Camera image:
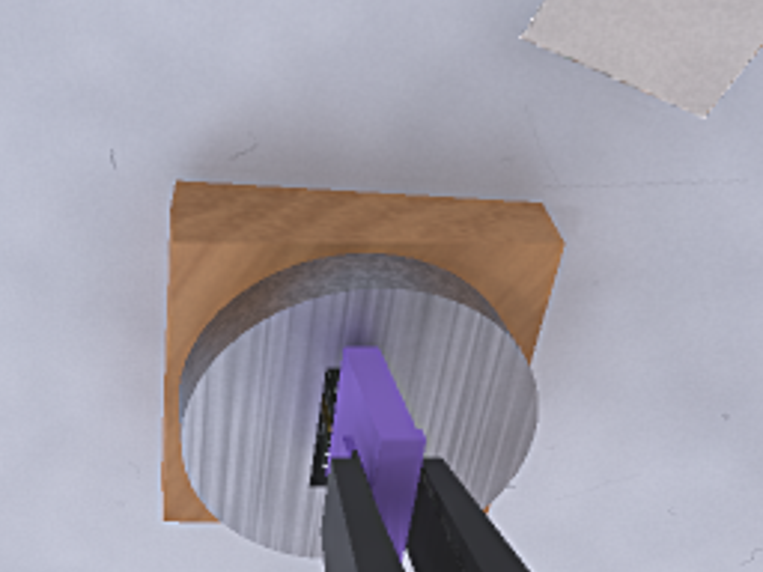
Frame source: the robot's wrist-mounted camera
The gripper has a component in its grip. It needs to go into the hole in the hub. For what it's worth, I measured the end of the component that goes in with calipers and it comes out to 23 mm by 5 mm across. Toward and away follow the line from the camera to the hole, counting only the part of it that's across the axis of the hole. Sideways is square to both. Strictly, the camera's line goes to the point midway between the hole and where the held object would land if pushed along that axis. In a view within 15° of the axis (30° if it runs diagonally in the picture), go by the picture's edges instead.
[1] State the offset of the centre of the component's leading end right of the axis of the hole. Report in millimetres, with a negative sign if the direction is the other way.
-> 3.1
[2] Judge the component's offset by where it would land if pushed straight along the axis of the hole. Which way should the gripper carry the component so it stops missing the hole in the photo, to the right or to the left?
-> It should carry it to the left.
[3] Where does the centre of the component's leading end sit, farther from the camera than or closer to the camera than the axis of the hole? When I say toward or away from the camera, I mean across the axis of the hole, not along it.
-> Closer
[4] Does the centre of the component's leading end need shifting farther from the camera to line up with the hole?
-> Yes
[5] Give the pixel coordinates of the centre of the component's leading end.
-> (351, 411)
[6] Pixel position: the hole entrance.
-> (334, 429)
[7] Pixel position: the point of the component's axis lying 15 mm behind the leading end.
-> (376, 480)
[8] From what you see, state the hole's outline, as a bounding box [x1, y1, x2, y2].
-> [308, 368, 362, 486]
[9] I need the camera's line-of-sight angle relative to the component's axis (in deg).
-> 39
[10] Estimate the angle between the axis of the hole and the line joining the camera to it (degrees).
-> 42
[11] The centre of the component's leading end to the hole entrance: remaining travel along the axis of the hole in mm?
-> 0.9 mm
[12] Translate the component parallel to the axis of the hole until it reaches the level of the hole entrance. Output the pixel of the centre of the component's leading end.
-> (349, 408)
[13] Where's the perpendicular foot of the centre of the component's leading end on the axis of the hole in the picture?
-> (335, 433)
